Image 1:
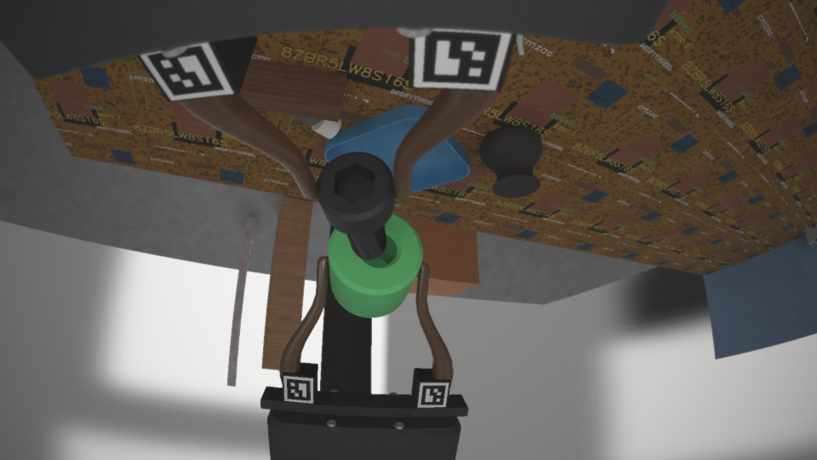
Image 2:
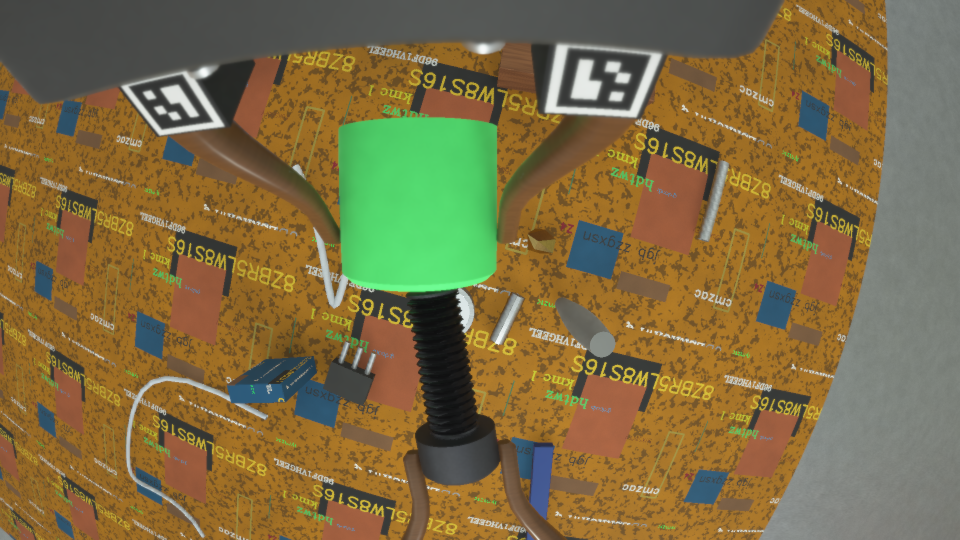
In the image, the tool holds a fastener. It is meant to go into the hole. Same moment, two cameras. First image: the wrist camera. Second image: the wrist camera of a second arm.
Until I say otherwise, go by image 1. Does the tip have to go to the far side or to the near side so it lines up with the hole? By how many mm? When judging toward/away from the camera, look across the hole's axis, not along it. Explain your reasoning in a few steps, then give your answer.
Image 1: tip at [369, 243], hole at [379, 247]
Image 2: tip at [431, 289], hole at [414, 274]
Let g be the gap along the axis, d the offset away from image 1's camera, and s the offset to the right in image 1
s ≈ -4.8 mm
In image 1 it looks 0.6 mm out along the axis: 0.43 g + 0.9 d + 0.03 s = 0.6
In image 2 it looks 4.5 mm out along the axis: 0.98 g - 0.2 d = 4.5
Solving: g = 4.3 mm, d = -1.2 mm
Answer: Far side, 1.2 mm
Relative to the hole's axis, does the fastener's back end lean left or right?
Left
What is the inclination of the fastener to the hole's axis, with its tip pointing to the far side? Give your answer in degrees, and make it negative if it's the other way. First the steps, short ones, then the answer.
Tip at [369, 243]
50 mm back along its center line: [356, 193]
If it were straight, that would be at [379, 179]
The difference has a component of 16.5 px to the near side
At about 2.5 px/mm, that's 16.5 / 2.5 = 6.6 mm
Its back end leans asin(6.6 / 50) = 8° that way, so its tip points to the far side
Answer: 8
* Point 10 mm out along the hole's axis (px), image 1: [381, 237]
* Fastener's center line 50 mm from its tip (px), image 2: [457, 446]
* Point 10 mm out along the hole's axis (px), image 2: [415, 307]
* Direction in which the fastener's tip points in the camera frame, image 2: [-0.14, -0.99, -0.06]
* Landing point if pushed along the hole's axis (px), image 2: [431, 275]
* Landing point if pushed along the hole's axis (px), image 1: [368, 247]
